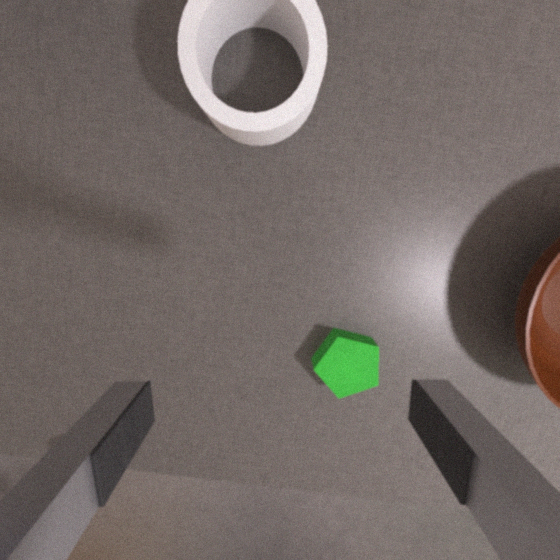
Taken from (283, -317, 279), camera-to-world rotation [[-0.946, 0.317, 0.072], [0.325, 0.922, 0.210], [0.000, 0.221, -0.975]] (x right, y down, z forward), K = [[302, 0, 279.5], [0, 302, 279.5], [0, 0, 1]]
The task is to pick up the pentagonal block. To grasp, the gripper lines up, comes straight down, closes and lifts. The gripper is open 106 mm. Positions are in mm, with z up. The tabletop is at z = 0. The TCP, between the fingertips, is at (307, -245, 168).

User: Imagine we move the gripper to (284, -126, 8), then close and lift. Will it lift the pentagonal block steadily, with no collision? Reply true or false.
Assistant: false

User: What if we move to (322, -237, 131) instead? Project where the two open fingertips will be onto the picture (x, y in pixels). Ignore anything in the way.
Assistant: (160, 378) and (356, 376)

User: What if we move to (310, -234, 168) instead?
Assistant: (155, 424) and (407, 422)

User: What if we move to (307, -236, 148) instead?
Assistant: (177, 389) and (395, 388)

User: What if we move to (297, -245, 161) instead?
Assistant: (181, 384) and (425, 382)
